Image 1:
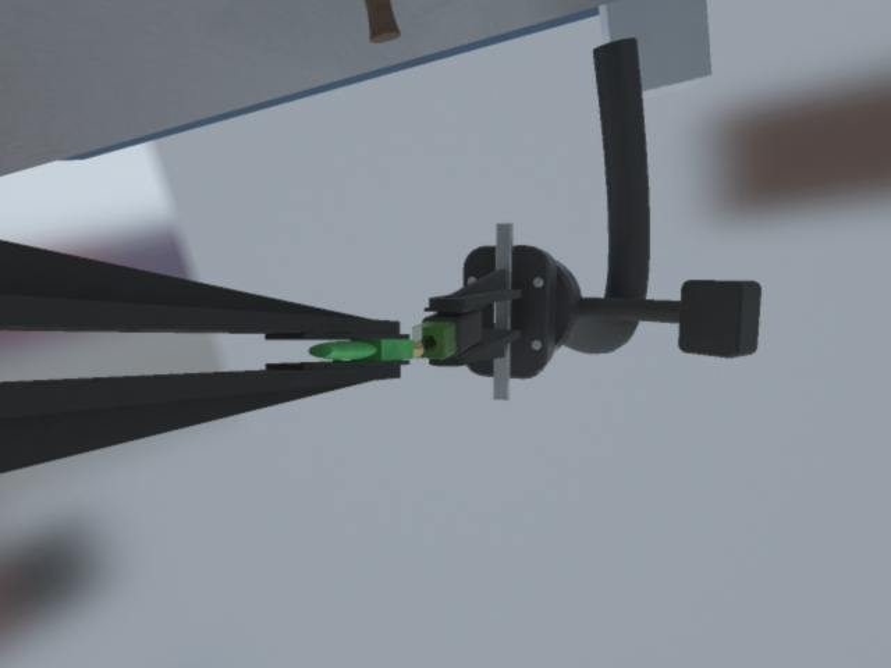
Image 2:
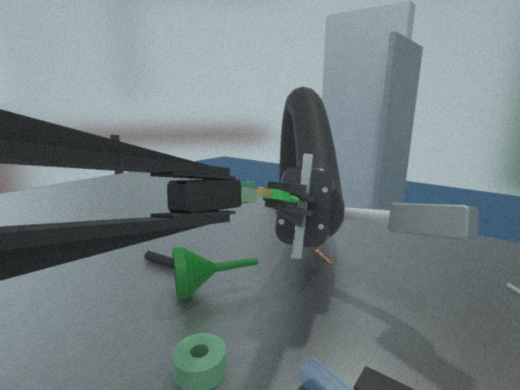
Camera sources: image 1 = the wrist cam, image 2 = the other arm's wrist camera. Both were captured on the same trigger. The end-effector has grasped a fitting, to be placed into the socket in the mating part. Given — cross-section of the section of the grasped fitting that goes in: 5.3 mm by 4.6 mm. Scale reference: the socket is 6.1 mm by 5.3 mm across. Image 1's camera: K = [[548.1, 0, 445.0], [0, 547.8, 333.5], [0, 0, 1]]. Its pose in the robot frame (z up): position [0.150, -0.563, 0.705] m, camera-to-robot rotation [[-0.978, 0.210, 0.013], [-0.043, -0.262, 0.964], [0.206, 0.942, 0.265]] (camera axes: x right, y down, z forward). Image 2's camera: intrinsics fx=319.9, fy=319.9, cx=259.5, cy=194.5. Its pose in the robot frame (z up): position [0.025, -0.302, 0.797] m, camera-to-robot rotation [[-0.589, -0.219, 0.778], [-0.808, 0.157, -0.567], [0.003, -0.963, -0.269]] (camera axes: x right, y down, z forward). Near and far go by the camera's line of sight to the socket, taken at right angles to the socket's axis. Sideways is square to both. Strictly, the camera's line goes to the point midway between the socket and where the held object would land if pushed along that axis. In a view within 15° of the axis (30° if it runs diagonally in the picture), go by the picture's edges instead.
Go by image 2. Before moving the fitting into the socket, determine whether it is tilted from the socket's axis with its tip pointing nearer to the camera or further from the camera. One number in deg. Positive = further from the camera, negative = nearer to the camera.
-7
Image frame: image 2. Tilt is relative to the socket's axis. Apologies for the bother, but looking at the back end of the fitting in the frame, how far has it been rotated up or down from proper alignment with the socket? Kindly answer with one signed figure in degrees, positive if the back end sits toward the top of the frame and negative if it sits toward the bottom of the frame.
-9°
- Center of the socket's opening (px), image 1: (428,343)
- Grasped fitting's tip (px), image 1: (416,349)
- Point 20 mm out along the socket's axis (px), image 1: (405,354)
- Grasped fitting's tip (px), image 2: (259,190)
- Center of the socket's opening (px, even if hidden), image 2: (247,191)
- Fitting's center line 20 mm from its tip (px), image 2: (276,195)
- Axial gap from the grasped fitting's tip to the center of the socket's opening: 11.0 mm
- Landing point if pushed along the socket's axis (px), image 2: (247,191)
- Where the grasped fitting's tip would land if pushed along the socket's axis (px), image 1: (428,343)
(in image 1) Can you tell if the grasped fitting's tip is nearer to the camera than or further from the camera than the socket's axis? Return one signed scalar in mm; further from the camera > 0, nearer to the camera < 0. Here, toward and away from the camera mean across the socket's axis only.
0.0
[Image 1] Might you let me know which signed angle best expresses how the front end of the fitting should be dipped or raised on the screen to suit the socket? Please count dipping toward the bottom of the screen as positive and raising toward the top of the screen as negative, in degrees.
-11°
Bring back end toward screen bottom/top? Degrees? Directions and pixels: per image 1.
Toward screen bottom, 11°
